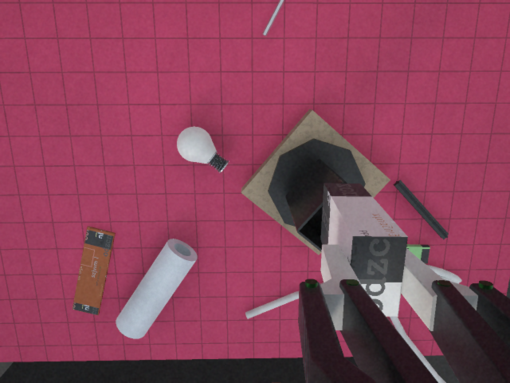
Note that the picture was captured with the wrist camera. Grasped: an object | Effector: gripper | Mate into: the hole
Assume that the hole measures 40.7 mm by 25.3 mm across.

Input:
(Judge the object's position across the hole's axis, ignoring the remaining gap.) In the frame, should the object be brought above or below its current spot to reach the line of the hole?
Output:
Below

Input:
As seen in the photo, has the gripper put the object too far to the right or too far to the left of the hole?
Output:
It has put it too far to the right.

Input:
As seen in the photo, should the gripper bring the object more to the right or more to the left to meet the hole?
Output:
It should bring it more to the left.

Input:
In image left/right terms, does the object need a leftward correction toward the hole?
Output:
Yes

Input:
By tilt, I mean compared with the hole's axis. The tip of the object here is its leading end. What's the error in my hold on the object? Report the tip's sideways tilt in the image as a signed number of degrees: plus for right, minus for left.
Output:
3°

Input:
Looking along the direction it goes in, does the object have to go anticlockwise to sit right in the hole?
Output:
No
